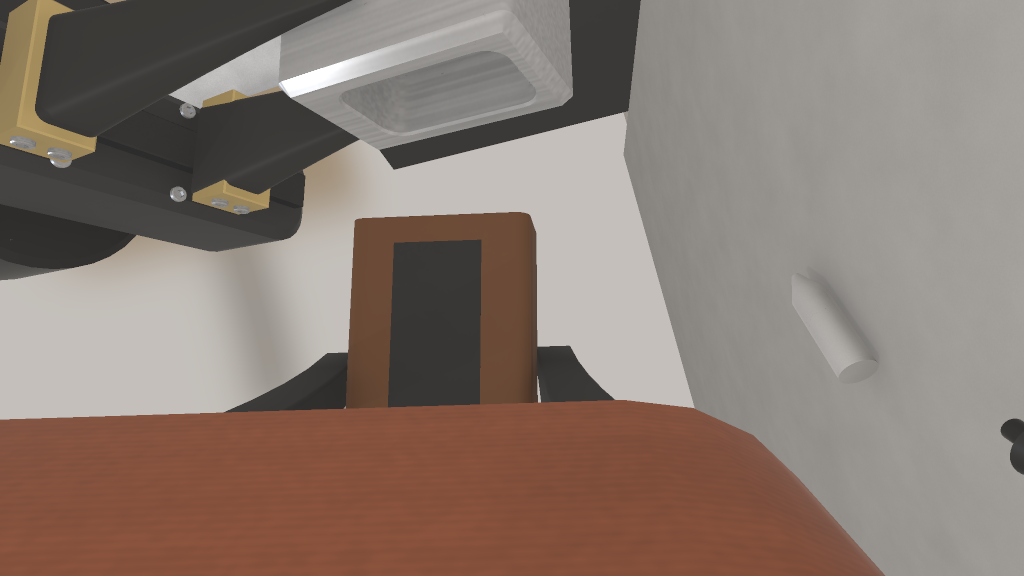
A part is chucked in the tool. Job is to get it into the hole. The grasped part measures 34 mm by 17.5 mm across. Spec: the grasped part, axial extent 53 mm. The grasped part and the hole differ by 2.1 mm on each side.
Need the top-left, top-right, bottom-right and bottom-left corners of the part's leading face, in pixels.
(350, 218), (529, 211), (537, 236), (381, 241)

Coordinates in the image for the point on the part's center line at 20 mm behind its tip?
(446, 327)

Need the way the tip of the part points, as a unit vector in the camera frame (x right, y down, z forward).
[0.00, -0.98, 0.18]

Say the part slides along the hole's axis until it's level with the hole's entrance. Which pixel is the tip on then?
(448, 98)

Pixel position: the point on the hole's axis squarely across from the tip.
(438, 228)

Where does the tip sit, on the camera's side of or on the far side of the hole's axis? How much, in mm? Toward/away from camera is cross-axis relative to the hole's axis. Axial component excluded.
0.5 mm to the camera's side

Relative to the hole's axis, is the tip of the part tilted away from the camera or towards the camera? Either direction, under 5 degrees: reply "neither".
neither

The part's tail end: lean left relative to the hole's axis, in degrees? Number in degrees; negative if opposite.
1

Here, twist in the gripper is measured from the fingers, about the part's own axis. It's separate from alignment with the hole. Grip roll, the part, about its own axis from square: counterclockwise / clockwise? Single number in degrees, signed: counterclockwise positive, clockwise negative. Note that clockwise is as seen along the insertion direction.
8

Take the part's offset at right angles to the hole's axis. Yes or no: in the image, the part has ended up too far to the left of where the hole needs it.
No

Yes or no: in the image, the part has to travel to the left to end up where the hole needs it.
Yes

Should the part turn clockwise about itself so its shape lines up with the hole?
No
